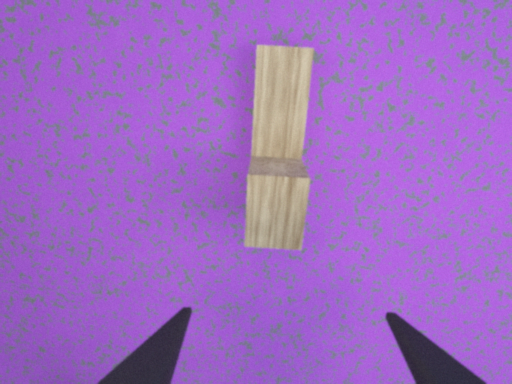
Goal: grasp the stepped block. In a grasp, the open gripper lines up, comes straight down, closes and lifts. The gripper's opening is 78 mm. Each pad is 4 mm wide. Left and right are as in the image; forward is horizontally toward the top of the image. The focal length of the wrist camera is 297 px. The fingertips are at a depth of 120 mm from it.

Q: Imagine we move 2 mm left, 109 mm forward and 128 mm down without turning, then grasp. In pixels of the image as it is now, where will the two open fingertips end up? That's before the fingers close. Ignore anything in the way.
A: (221, 47) and (336, 47)

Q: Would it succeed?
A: No
